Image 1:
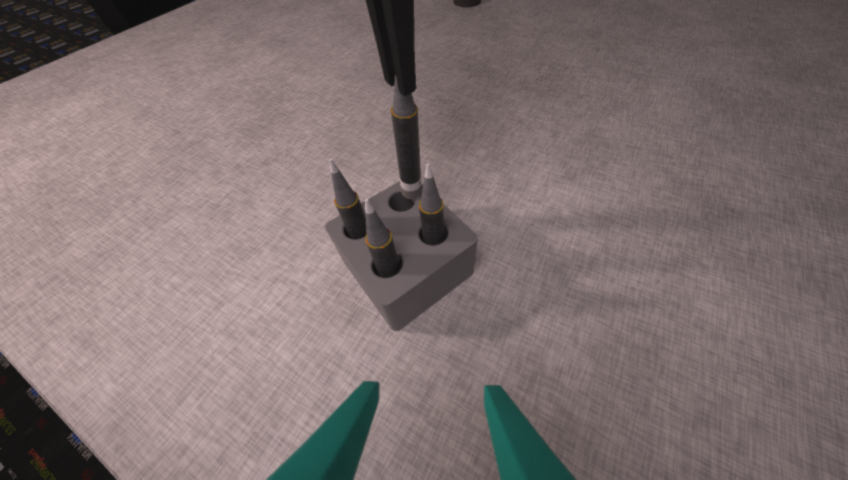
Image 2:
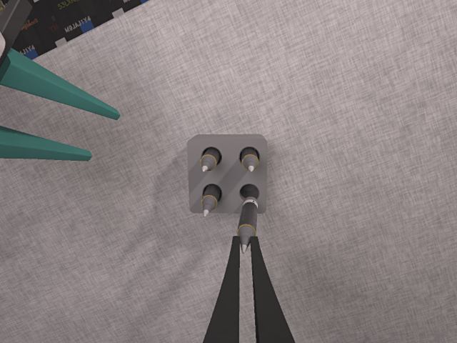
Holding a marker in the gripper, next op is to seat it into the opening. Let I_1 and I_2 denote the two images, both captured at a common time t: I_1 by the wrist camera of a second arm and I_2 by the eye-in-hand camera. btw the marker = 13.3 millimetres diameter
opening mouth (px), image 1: (401, 200)
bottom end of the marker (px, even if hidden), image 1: (411, 191)
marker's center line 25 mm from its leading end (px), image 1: (409, 165)
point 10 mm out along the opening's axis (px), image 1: (399, 189)
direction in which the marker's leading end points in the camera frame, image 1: [-0.01, 0.54, 0.84]
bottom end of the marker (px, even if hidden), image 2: (250, 203)
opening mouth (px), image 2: (249, 193)
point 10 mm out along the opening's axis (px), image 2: (249, 197)
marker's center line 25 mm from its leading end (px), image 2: (249, 213)
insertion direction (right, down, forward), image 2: [0.04, -0.22, 0.98]
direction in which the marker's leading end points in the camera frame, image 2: [0.12, -0.21, 0.97]
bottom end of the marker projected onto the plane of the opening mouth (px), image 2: (250, 203)
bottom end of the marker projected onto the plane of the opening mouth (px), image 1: (411, 192)
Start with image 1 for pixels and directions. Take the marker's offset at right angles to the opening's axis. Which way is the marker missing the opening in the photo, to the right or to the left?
It's missing it to the right.
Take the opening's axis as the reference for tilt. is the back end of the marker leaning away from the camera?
no
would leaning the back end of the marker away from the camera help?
yes
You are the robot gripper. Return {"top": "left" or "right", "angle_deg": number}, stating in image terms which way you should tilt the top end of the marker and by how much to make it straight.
{"top": "left", "angle_deg": 2}
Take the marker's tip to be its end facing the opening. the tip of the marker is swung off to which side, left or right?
left
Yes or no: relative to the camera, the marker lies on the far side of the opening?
Yes
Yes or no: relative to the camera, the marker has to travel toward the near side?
Yes
